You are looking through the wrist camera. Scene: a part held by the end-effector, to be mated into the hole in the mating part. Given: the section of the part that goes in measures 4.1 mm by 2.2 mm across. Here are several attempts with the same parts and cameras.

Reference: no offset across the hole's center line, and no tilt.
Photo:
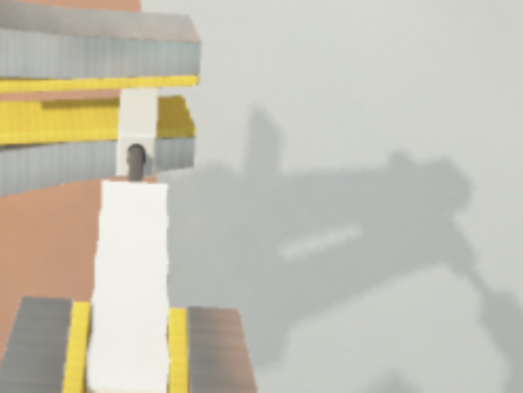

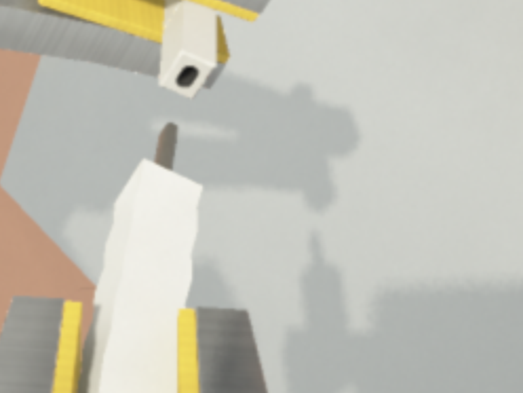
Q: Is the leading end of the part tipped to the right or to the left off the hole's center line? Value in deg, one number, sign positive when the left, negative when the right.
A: -4.0
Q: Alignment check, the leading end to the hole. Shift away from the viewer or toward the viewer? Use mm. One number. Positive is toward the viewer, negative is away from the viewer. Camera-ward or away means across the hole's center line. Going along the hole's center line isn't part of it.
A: 6.6
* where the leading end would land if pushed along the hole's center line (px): (170, 109)

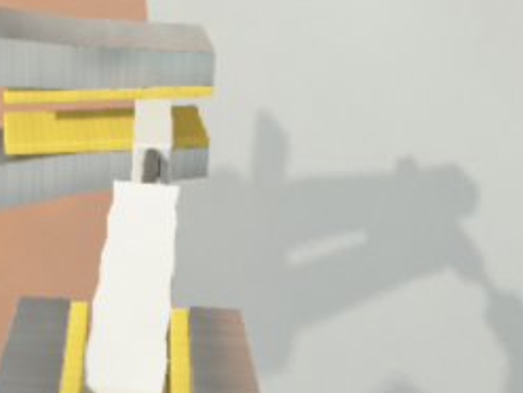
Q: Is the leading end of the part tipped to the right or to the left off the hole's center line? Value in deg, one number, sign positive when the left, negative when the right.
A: -3.2
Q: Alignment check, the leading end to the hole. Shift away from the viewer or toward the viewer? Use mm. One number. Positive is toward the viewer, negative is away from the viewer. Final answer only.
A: -1.7
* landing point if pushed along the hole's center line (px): (151, 157)

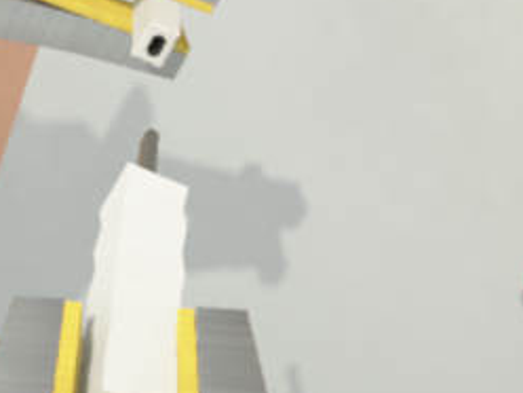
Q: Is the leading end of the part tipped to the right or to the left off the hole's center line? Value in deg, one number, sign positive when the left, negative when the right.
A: -3.4
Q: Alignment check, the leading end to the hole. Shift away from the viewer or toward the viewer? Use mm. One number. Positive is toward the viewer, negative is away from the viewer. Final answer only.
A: 1.6
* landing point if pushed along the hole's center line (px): (149, 53)

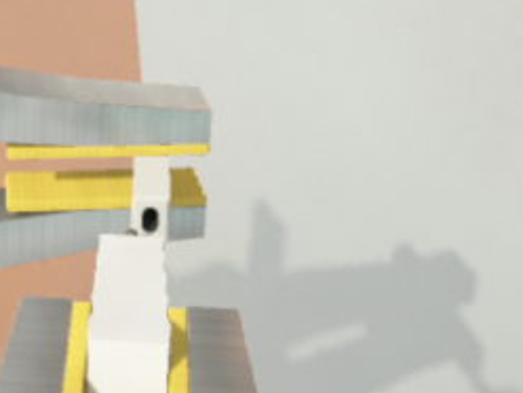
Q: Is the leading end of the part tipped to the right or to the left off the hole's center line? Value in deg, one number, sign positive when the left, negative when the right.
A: 0.5
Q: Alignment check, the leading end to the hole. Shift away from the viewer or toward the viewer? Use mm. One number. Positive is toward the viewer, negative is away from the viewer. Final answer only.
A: 1.9
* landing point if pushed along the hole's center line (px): (131, 230)

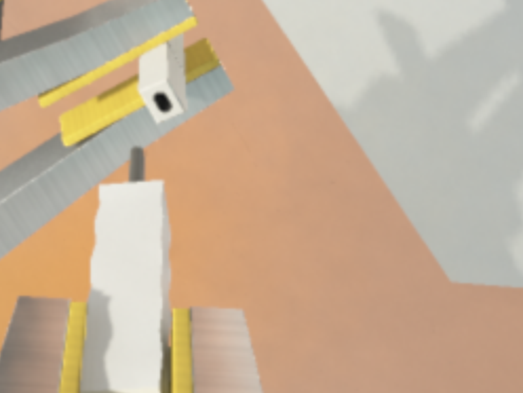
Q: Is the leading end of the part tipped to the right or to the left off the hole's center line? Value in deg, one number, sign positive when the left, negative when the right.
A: -0.3
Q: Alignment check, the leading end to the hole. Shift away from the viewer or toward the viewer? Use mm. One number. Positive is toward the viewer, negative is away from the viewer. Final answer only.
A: -6.2
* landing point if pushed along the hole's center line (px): (141, 71)

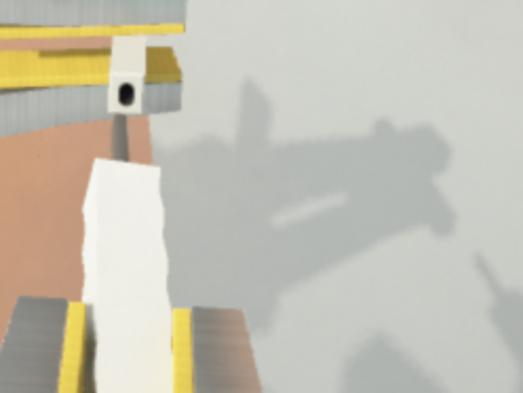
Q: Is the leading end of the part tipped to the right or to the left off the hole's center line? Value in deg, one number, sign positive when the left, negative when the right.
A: 4.0
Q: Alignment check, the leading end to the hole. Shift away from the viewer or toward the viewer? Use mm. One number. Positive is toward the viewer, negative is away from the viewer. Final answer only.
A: -4.1
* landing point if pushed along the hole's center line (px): (122, 72)

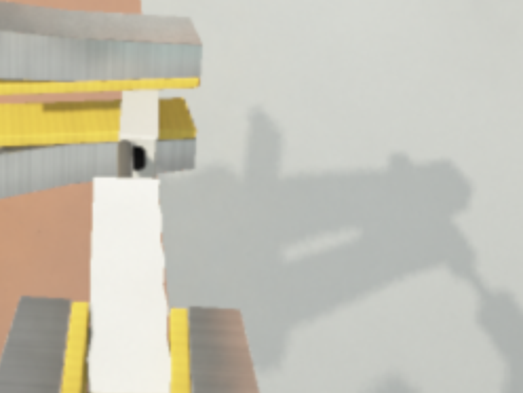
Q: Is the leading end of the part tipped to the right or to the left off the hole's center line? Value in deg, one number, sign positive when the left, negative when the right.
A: 2.5
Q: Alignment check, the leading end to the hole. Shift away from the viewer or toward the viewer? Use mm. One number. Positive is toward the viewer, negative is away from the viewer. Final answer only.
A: -1.9
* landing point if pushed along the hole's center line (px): (124, 146)
